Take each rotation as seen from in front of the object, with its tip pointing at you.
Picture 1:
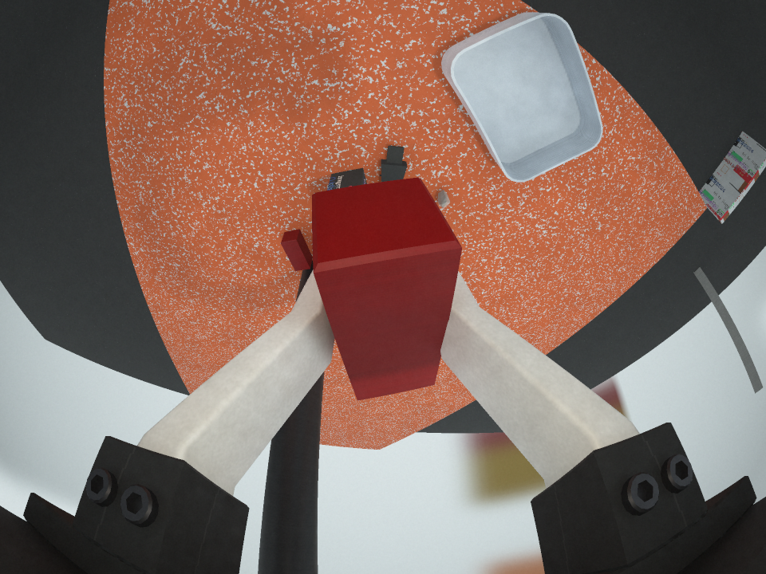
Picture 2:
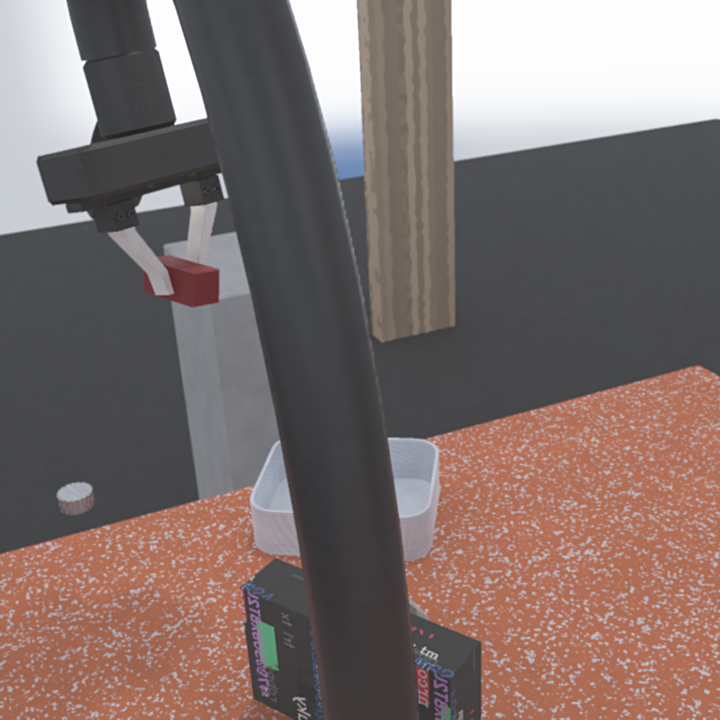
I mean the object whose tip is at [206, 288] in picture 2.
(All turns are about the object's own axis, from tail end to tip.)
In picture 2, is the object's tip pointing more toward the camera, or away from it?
Toward
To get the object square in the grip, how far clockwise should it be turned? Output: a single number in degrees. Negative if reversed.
-9.9
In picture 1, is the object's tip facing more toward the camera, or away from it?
Away
